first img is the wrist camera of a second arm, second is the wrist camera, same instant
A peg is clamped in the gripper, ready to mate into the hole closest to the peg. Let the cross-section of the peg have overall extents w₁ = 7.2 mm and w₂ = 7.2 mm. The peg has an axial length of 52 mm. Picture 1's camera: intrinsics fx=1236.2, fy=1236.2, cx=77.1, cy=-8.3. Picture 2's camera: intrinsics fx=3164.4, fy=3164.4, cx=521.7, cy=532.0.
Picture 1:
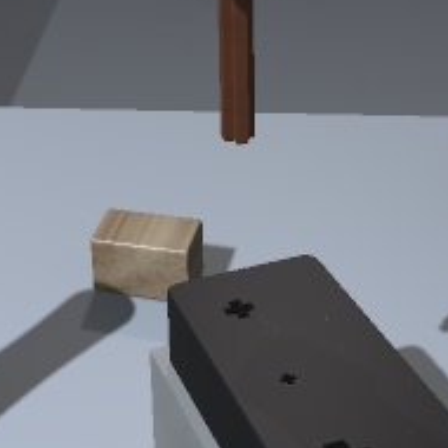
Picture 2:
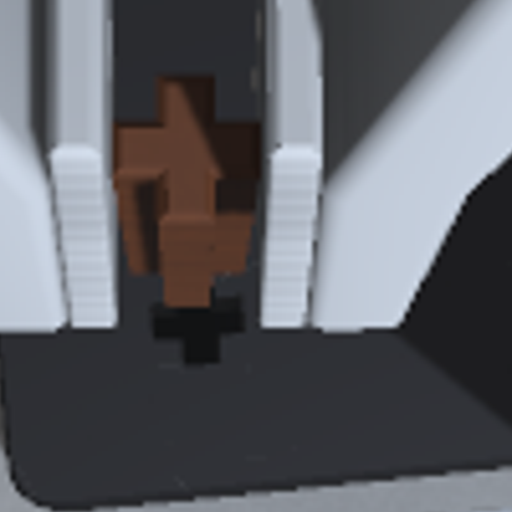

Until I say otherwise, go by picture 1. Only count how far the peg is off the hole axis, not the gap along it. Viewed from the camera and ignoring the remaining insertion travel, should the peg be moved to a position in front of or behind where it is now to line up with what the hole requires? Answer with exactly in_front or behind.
in_front

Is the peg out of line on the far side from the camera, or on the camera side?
On the far side from the camera, 1.0 mm.
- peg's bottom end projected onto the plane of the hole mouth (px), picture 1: [240, 306]
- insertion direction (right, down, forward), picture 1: [0.06, 0.93, 0.36]
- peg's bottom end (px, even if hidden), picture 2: [186, 253]
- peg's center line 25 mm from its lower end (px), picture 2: [186, 209]

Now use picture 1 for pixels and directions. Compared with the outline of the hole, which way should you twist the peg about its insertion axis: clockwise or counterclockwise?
Twist it counterclockwise.

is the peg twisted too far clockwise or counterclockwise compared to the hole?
clockwise
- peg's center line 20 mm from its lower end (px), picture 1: [236, 58]
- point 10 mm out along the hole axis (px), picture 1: [238, 273]
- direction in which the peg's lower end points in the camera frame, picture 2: [-0.10, 0.01, 0.99]
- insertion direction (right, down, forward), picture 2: [-0.10, 0.01, 0.99]
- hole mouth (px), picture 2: [197, 318]
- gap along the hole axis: 45.8 mm
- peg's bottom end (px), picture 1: [238, 138]

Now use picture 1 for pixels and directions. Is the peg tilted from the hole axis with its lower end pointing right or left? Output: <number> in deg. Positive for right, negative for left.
0
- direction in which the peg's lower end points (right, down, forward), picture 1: [0.06, 0.93, 0.36]
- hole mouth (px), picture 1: [239, 309]
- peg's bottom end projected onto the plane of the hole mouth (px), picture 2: [187, 310]
